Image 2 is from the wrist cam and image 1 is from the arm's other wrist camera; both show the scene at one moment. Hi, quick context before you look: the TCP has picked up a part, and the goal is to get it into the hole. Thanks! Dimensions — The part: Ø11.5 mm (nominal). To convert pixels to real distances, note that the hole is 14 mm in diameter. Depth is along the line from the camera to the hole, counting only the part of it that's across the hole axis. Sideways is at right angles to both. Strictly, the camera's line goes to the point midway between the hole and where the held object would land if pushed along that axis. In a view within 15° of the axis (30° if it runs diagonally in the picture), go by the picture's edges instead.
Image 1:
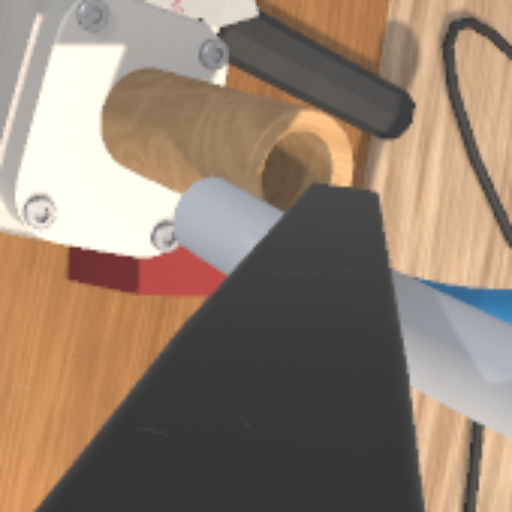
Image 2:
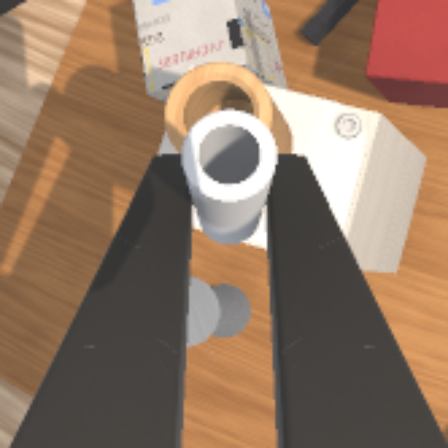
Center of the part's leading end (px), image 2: (229, 214)
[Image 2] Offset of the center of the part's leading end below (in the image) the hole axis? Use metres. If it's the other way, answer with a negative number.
0.020
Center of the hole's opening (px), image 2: (217, 114)
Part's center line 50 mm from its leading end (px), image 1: (488, 370)
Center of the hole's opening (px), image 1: (303, 175)
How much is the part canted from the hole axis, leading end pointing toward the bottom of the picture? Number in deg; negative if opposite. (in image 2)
5
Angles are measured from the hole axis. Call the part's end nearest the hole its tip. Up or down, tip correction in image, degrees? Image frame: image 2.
Up 5°
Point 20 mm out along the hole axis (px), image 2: (198, 96)
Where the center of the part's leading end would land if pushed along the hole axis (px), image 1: (194, 208)
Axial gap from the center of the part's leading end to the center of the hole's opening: 0.003 m
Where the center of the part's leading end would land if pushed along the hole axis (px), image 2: (231, 215)
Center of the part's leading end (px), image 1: (205, 214)
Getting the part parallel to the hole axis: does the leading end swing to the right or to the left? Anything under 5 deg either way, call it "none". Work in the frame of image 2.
Right
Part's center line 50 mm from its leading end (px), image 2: (229, 166)
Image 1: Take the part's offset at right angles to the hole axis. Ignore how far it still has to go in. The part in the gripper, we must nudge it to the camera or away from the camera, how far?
Away from the camera, 17 mm.
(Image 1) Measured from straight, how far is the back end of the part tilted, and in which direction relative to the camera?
9°, away from the camera
